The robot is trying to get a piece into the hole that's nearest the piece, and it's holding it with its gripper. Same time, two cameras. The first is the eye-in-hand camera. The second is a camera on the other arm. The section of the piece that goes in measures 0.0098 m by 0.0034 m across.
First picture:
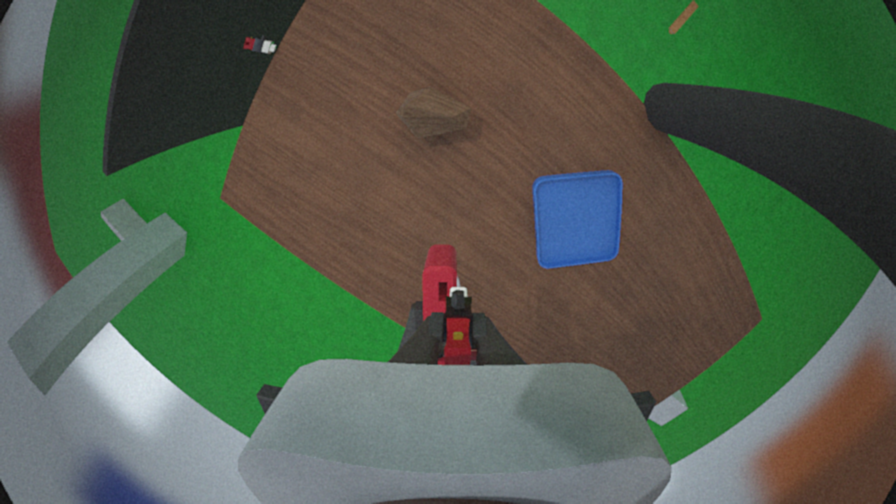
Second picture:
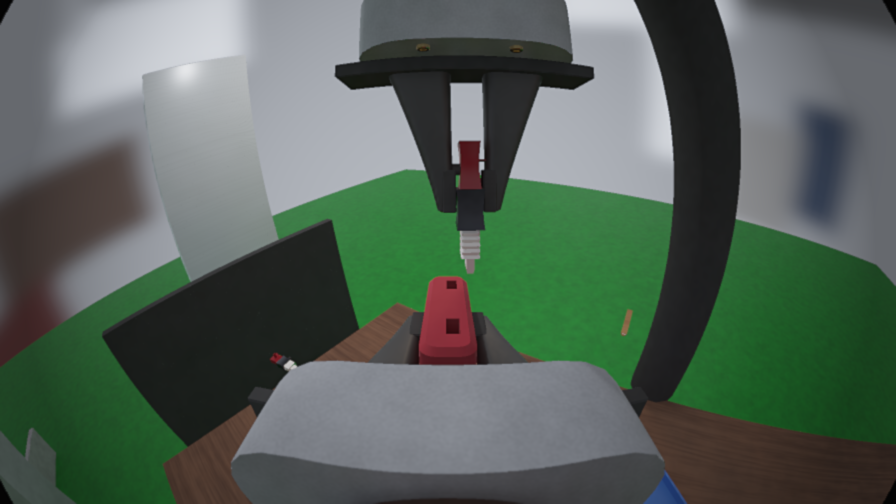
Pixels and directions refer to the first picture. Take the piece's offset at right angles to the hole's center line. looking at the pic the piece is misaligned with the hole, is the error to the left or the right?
to the right
